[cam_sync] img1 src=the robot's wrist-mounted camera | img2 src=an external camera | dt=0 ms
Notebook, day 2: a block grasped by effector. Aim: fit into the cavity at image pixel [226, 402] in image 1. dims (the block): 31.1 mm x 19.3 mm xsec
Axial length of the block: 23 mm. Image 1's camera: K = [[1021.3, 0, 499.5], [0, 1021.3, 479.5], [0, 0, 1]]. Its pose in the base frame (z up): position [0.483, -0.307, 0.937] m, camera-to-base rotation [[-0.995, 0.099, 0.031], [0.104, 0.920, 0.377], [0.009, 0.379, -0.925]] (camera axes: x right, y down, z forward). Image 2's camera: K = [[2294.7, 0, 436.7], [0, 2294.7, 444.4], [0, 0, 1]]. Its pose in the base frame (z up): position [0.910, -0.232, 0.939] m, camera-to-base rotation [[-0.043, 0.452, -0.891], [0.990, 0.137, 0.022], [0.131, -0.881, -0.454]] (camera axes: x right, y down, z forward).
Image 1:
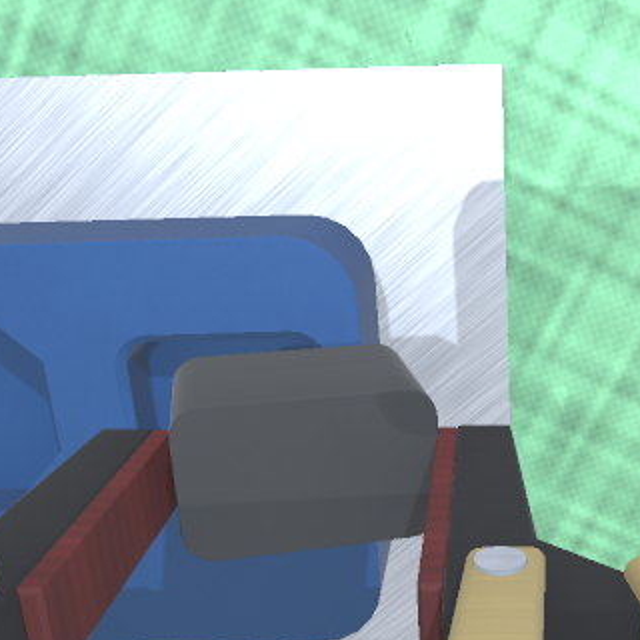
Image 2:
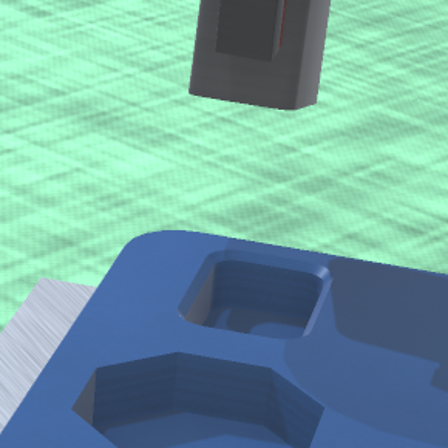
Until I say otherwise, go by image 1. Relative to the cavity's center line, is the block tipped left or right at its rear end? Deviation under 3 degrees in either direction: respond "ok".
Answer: right
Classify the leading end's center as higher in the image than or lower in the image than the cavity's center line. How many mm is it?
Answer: higher, 7 mm
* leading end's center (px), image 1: (294, 417)
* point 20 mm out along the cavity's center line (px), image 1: (195, 443)
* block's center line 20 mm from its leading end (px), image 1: (308, 466)
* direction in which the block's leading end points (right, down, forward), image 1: [-0.27, -0.35, 0.90]
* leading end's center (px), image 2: (254, 98)
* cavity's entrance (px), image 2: (257, 292)
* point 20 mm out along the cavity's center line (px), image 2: (268, 188)
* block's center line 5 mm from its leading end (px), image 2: (257, 70)
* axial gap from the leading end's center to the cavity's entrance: 30 mm
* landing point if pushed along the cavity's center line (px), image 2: (238, 250)
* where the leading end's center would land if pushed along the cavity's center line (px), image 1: (326, 360)
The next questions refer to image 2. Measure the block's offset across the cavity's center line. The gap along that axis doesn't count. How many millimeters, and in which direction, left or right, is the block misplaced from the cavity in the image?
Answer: 4 mm, left
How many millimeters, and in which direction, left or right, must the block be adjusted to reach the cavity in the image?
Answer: 4 mm, right
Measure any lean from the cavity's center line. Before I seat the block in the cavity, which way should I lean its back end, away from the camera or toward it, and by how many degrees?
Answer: Toward the camera, by 15 degrees.
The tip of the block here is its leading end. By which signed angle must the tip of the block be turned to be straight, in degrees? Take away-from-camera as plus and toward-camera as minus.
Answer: +15°
